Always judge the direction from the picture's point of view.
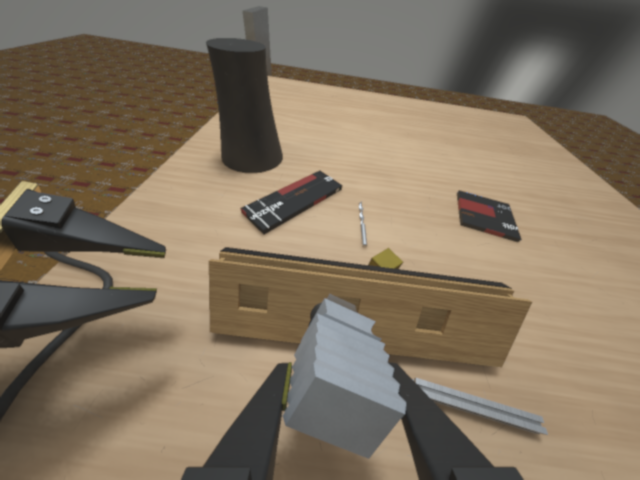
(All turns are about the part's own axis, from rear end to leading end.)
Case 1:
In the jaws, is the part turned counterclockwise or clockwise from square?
Clockwise
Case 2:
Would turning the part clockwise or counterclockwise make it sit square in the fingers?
Counterclockwise
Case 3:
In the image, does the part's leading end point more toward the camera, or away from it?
Away
